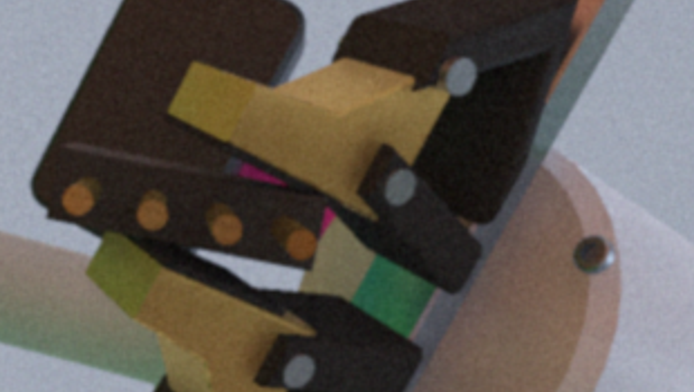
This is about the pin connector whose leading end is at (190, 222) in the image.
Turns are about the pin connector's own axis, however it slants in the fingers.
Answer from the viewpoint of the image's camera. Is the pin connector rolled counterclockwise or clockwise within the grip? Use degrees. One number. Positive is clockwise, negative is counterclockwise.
-16
